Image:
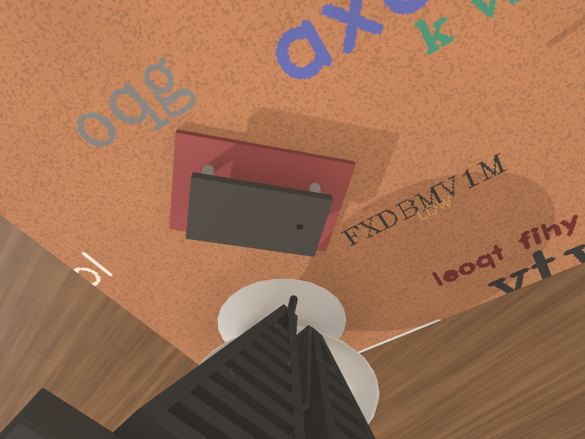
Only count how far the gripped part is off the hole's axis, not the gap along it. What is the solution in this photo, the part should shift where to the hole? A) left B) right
B

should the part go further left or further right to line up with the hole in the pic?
further right

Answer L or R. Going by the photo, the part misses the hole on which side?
L

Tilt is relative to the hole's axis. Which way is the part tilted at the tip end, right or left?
Right

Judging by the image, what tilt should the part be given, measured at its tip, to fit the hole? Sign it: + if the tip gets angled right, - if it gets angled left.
-10°

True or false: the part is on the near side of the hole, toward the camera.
True
